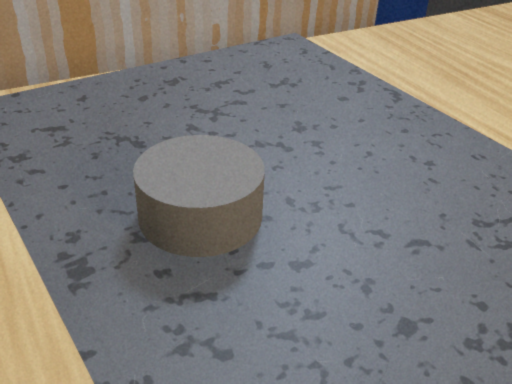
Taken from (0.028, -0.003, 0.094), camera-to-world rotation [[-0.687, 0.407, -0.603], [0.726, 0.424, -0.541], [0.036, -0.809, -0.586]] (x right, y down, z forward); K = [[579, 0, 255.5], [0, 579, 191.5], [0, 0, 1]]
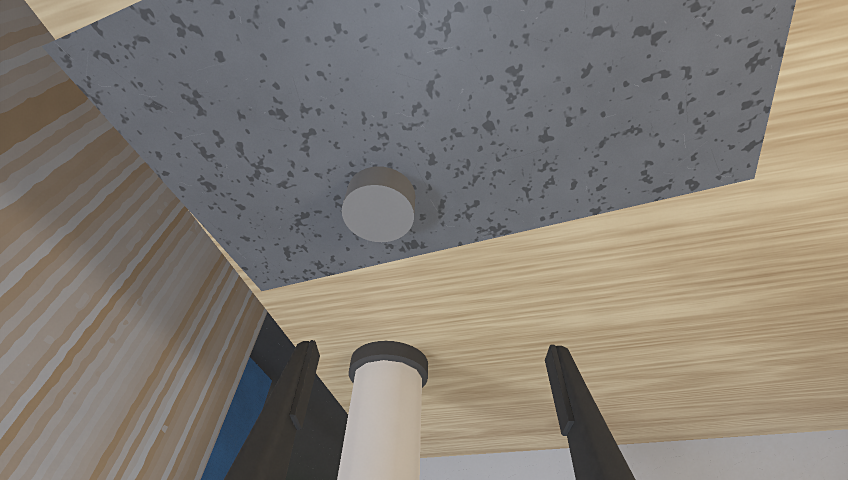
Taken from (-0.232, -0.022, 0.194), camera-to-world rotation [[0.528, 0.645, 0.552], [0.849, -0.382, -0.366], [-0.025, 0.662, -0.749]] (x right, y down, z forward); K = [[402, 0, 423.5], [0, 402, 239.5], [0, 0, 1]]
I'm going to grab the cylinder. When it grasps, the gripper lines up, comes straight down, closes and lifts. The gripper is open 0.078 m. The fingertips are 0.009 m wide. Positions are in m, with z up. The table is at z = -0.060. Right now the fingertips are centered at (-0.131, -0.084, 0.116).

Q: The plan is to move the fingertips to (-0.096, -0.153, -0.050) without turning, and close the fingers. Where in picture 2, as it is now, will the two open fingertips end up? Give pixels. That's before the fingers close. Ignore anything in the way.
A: (329, 208) and (431, 209)

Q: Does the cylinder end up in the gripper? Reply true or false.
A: true

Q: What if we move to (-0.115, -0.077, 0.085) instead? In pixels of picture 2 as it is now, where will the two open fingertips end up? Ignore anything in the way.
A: (373, 296) and (561, 299)

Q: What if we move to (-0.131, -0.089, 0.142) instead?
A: (285, 428) and (547, 434)
